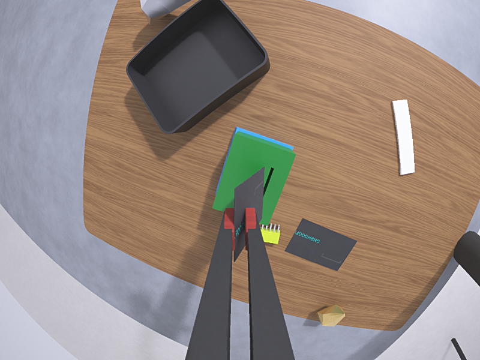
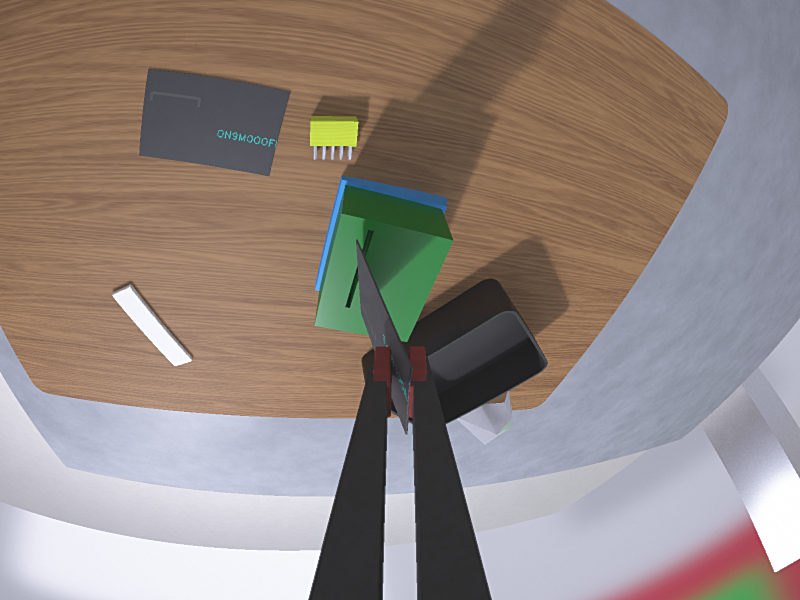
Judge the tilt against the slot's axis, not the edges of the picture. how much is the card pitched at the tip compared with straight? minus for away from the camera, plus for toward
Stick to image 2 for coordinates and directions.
+2°

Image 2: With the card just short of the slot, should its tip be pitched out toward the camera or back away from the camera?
Back away from the camera

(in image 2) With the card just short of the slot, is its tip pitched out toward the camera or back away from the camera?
Out toward the camera

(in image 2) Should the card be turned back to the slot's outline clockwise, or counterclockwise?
clockwise

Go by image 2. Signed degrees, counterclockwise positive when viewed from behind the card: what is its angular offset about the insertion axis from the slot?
+17

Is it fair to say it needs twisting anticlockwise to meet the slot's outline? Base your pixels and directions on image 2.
No

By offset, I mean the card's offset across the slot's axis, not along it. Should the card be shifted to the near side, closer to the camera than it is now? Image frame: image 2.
Yes

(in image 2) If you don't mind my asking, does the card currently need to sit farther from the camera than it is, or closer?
closer

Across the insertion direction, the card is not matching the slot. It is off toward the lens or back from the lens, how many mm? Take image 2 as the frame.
Back from the lens, 1.6 mm.

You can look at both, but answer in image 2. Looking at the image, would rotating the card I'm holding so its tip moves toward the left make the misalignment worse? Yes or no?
Yes
